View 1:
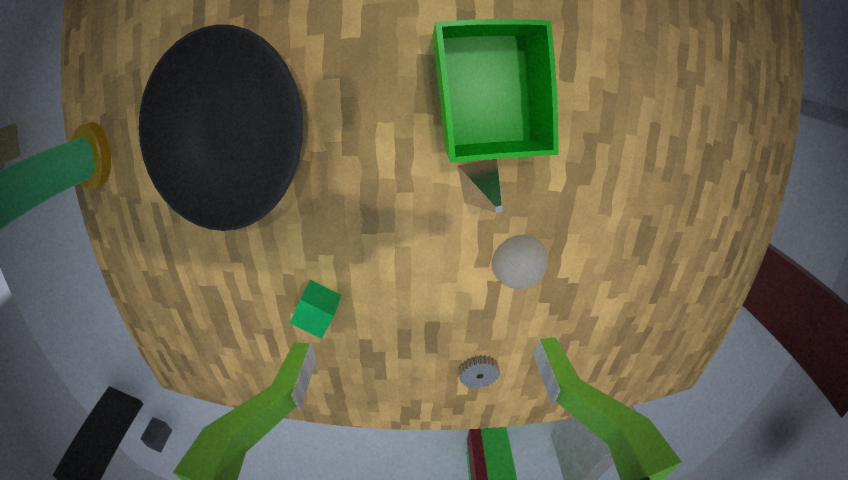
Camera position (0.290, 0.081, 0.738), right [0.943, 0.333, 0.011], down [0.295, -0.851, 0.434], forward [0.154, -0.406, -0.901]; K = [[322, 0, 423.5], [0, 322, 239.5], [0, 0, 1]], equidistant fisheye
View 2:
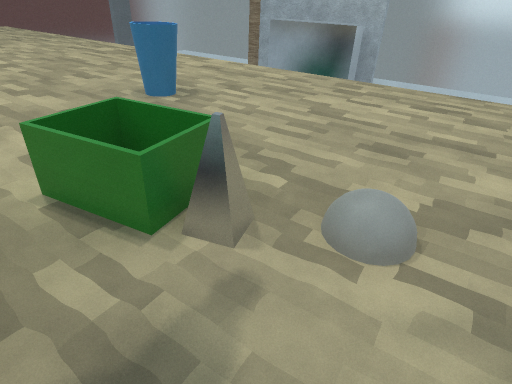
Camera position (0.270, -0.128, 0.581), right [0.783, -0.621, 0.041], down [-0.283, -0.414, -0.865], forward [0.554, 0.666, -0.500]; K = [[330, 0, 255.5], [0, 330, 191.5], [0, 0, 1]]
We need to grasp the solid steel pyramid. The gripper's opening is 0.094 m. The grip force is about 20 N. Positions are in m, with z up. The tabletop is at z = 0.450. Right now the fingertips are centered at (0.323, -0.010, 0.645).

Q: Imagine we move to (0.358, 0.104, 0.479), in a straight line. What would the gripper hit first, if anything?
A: The tray
